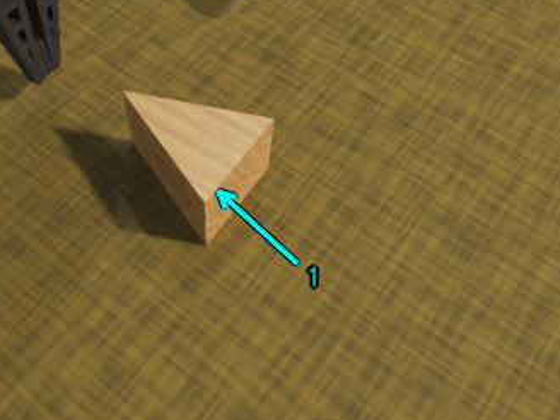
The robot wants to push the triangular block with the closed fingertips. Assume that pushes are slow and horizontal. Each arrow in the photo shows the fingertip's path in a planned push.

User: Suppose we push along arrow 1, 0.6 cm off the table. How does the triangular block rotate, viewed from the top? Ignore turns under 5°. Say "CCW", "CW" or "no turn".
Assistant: no turn
